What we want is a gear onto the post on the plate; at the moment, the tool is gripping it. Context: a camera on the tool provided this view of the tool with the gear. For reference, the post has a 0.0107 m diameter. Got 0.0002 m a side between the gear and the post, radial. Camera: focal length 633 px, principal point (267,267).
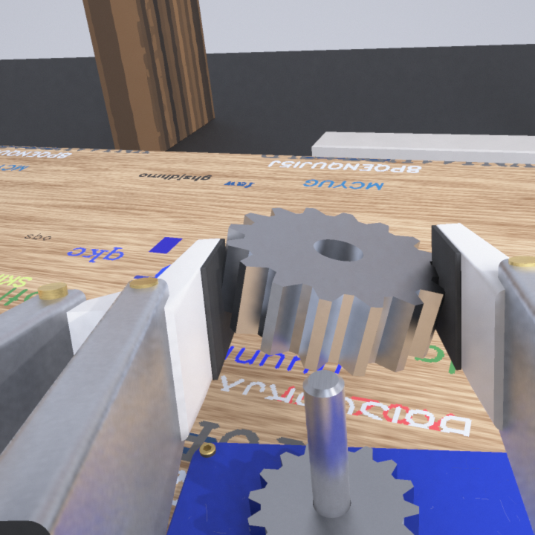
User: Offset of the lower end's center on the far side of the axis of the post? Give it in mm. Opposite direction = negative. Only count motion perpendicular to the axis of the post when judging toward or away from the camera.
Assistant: -6.0

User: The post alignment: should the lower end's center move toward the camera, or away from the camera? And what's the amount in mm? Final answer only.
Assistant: Away, 6.0 mm

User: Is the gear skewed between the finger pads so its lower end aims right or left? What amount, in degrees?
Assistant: Left, 14 deg

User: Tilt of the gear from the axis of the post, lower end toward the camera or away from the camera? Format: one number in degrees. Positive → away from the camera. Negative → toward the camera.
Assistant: -4

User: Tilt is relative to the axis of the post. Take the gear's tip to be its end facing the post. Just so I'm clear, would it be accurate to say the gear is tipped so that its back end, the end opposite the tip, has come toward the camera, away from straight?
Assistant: No

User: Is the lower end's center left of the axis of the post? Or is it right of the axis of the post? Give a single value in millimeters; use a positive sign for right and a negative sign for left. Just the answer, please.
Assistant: 1.4

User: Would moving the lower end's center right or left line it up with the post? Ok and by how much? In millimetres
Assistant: Left, 1.4 mm

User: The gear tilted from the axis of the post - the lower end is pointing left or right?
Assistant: Left

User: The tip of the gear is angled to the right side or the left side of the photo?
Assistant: It is angled to the left side.
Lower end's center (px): (324,311)
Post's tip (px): (323,379)
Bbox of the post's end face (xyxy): [307, 370, 338, 389]
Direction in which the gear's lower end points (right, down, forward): [-0.16, 0.89, 0.43]
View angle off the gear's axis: 62 deg
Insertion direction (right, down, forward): [0.10, 0.87, 0.48]
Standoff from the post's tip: 24.6 mm
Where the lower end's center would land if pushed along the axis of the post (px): (330,394)
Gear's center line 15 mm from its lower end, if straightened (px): (321,252)
